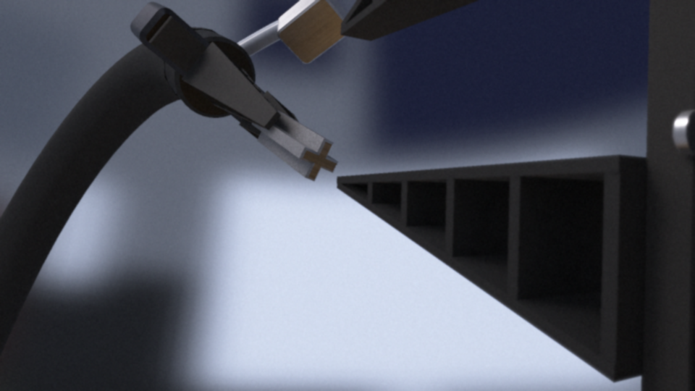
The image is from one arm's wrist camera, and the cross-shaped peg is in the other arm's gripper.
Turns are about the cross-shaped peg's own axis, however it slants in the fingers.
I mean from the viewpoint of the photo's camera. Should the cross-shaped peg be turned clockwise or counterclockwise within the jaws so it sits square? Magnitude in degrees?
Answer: Clockwise, 14°
